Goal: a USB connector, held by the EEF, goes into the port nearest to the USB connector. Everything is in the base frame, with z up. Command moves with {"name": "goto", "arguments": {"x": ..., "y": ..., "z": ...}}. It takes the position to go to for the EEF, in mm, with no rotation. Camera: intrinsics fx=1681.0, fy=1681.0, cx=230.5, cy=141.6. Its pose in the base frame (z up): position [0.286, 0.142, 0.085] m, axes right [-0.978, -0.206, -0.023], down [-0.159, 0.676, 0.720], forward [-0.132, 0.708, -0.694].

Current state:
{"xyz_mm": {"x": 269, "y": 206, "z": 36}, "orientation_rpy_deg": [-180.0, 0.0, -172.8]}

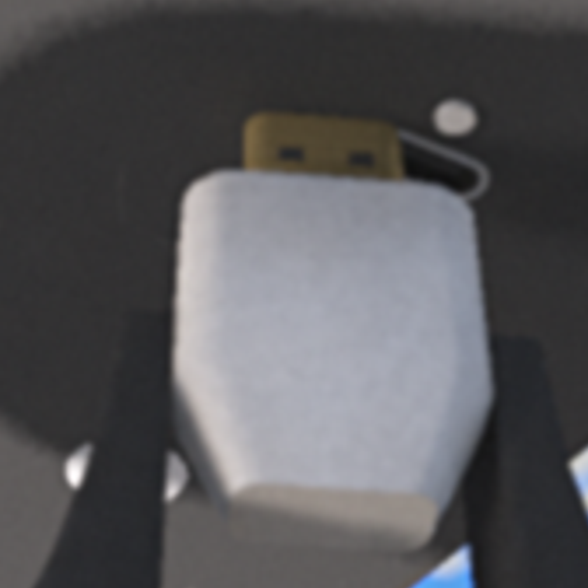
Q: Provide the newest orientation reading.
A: [-180.0, 0.0, -172.8]

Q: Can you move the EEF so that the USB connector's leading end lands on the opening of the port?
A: {"name": "goto", "arguments": {"x": 264, "y": 207, "z": 36}}
